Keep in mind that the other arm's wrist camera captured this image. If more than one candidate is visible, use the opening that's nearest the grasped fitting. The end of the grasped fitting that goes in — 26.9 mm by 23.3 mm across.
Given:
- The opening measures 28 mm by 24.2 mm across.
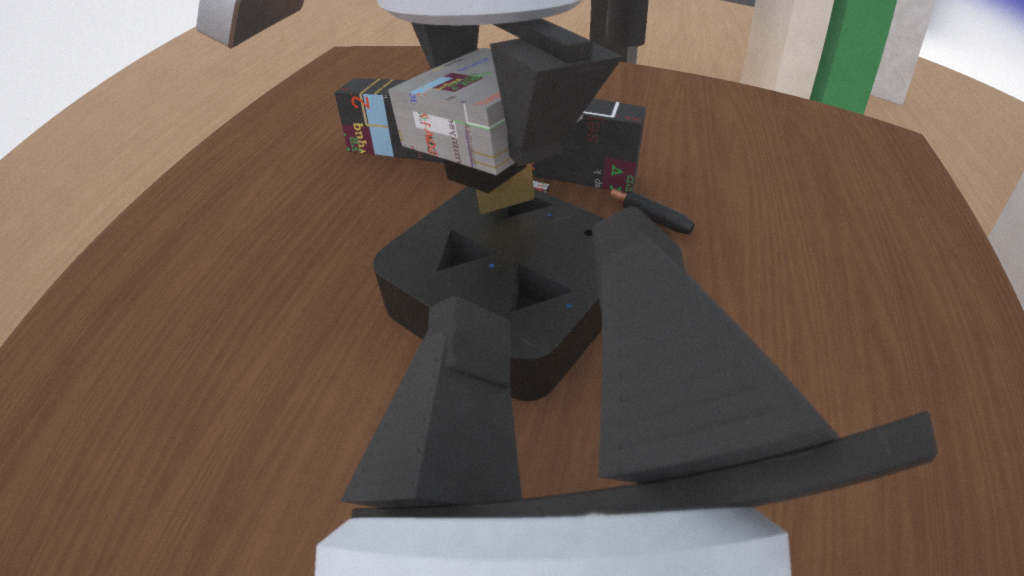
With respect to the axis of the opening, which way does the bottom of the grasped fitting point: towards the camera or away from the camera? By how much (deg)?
towards, 3°
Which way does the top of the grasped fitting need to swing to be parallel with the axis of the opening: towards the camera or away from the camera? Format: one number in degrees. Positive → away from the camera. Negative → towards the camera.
-3
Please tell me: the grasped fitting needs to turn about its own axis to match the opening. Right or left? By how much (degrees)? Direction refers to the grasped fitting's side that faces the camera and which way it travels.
right, 2°
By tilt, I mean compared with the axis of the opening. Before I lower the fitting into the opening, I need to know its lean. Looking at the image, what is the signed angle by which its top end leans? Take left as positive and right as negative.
5°
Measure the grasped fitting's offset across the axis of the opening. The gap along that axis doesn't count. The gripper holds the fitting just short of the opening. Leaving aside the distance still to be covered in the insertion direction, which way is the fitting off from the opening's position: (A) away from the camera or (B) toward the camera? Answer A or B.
B
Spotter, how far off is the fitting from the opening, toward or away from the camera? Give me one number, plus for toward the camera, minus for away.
+2.8 mm
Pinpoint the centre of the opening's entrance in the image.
(520, 202)
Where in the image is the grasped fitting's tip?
(502, 199)
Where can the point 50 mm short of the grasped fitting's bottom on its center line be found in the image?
(488, 101)
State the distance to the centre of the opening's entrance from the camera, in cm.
24.6 cm
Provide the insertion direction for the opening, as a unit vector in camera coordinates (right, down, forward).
[0.03, 0.70, 0.72]
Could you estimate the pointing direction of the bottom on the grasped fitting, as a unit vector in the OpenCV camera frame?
[0.11, 0.73, 0.68]
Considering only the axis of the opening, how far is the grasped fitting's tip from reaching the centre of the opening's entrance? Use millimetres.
4.6 mm
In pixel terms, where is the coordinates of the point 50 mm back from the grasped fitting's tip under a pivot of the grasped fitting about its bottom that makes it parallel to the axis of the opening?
(498, 103)
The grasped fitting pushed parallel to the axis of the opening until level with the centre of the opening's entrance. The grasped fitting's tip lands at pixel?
(502, 206)
